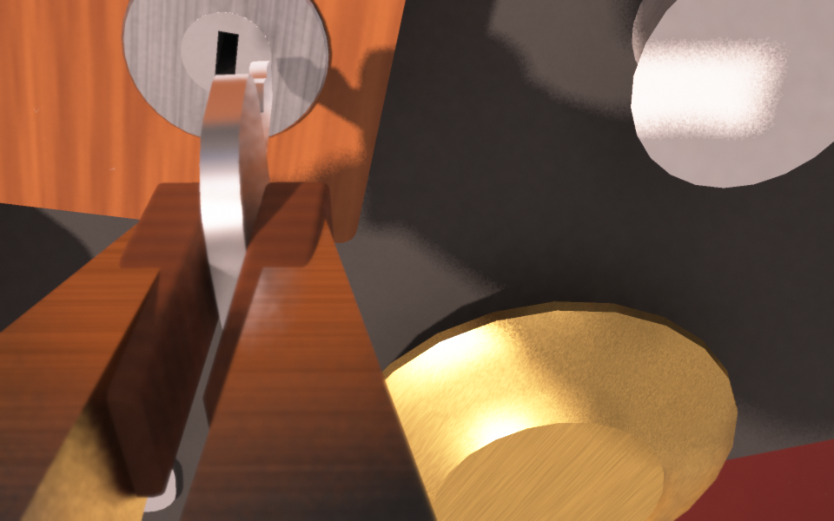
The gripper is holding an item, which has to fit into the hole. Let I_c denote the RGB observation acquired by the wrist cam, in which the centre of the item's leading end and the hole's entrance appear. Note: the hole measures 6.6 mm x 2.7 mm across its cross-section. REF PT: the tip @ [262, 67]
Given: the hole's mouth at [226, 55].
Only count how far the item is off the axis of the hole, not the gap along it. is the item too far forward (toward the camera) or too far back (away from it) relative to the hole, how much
too far forward, 1.8 mm
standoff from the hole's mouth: 5.3 mm
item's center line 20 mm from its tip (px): [252, 141]
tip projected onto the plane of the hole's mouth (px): [264, 51]

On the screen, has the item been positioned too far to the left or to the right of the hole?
It has been positioned too far to the right.

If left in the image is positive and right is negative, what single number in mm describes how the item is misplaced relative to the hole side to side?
-4.8 mm
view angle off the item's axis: 24°
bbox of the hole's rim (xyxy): [214, 30, 238, 79]

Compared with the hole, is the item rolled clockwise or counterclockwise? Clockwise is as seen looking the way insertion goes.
counterclockwise

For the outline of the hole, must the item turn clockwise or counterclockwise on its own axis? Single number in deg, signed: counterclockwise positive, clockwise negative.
-13

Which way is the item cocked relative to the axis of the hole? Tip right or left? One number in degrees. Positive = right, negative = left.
0
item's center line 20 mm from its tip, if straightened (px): [252, 141]
